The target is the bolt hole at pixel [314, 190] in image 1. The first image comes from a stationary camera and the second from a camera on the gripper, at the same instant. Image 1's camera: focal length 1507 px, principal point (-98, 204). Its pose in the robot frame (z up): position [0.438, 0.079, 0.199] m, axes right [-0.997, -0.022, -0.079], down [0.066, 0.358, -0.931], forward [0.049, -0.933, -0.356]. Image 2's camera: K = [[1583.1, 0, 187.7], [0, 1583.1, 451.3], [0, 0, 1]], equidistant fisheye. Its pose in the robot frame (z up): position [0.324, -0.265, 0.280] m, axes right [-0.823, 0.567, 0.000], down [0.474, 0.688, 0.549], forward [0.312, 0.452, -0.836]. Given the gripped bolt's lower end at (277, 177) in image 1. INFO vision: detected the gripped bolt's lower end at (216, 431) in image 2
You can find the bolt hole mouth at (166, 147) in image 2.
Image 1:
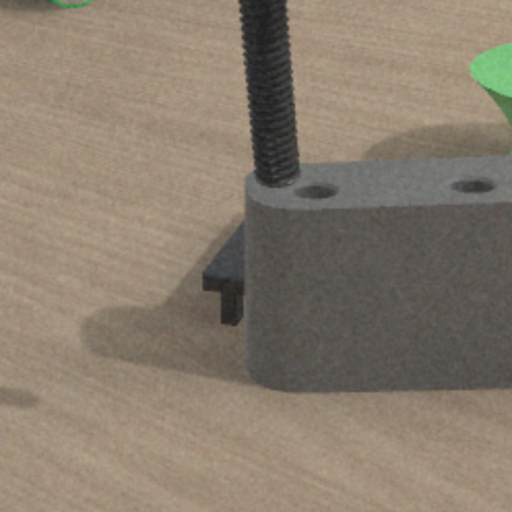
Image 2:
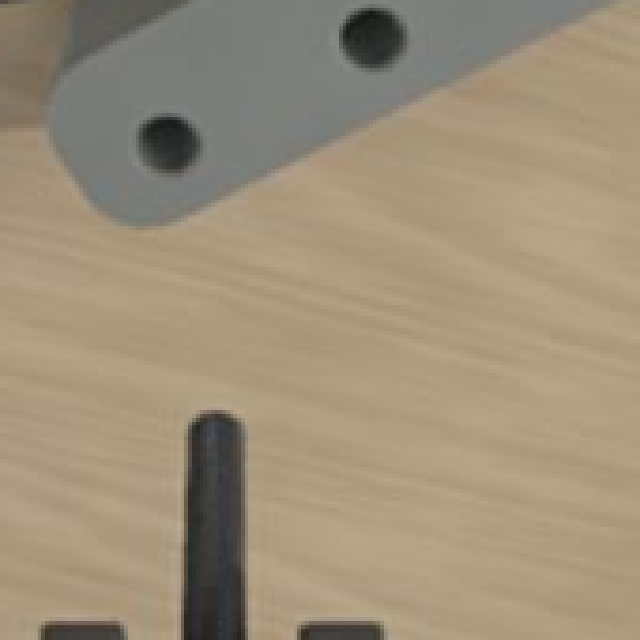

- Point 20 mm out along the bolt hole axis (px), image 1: (316, 93)
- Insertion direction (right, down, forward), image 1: [0.08, 0.93, 0.36]
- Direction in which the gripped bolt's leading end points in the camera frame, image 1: [0.19, 0.87, 0.46]
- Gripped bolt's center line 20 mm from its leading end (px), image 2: (215, 540)
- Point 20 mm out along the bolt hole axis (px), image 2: (164, 210)
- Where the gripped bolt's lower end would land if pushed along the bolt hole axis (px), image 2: (214, 372)
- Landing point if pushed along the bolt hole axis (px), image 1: (276, 257)
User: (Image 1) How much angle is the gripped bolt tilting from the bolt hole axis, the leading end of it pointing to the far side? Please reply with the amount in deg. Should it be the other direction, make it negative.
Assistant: 8.3
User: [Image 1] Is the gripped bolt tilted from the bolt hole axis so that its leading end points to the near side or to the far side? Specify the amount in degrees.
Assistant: 8.3° to the far side
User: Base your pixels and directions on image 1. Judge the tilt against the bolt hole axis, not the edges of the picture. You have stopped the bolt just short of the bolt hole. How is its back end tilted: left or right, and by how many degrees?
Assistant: Left, 4.5°
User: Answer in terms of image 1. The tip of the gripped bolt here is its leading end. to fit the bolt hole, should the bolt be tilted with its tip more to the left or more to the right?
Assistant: left
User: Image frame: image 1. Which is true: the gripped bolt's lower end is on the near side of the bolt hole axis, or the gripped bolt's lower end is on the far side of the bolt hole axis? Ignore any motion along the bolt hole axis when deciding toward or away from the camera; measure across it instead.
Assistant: Near side
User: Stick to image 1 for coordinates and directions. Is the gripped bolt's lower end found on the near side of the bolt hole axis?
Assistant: Yes
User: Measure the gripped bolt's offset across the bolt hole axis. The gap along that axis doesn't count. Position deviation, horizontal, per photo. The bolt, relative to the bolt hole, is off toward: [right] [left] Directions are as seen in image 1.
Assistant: Left
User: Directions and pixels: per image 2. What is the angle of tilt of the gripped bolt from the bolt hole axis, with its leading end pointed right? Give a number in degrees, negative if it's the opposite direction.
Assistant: 1.2
